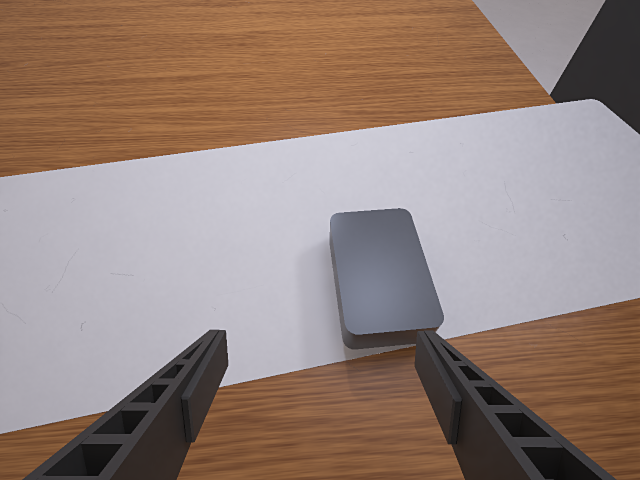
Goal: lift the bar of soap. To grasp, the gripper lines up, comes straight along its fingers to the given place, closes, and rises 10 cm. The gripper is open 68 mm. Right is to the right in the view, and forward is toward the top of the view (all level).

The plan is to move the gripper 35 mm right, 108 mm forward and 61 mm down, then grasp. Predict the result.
It slips out of the fingers as they lift.

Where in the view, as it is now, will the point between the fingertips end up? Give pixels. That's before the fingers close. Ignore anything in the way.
(372, 220)

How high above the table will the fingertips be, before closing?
31 mm
